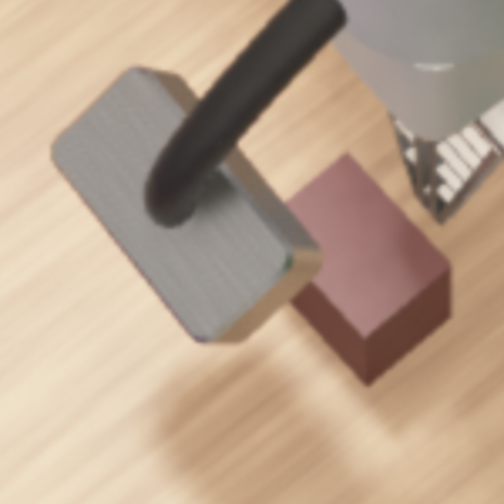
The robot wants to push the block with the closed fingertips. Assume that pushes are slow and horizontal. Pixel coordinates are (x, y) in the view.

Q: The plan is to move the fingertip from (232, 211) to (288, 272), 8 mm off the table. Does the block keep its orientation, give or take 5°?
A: No
